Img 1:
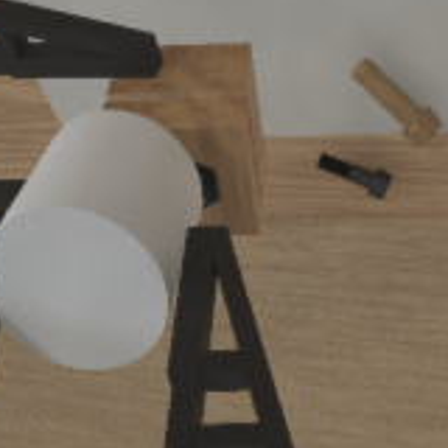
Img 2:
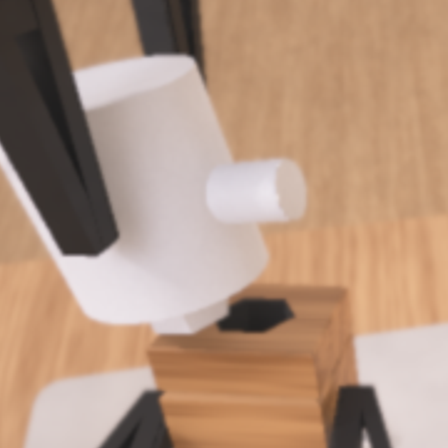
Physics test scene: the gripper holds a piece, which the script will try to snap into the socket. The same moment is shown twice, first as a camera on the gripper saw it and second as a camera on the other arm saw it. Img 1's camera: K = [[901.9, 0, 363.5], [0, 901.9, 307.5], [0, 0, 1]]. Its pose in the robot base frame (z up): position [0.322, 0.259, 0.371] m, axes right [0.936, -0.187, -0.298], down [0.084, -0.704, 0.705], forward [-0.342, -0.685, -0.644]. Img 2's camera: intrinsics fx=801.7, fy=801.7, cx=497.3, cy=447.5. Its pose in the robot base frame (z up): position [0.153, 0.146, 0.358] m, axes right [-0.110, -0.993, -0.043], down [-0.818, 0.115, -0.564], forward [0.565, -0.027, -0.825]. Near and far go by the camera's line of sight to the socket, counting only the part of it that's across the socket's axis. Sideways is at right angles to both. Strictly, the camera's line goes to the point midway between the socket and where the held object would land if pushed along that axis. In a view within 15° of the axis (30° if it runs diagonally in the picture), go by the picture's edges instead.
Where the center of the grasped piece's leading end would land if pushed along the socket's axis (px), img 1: [135, 158]
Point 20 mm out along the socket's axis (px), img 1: [170, 275]
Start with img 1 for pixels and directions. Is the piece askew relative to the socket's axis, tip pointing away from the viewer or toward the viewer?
Away
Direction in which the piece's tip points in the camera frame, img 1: [0.04, -0.63, 0.78]
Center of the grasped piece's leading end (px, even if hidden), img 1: [133, 170]
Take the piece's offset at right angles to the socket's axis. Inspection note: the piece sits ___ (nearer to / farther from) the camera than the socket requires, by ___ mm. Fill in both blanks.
Nearer to, 4 mm
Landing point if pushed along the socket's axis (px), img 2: [198, 333]
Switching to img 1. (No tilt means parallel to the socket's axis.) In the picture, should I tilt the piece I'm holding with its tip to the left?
Yes
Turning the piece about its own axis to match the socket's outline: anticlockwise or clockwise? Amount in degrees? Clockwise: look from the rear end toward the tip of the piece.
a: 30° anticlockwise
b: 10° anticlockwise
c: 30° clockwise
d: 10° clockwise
b
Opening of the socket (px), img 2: [253, 314]
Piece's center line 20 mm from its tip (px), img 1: [99, 244]
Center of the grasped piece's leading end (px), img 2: [193, 315]
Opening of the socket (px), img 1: [183, 186]
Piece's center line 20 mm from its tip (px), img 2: [129, 179]
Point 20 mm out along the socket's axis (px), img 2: [228, 182]
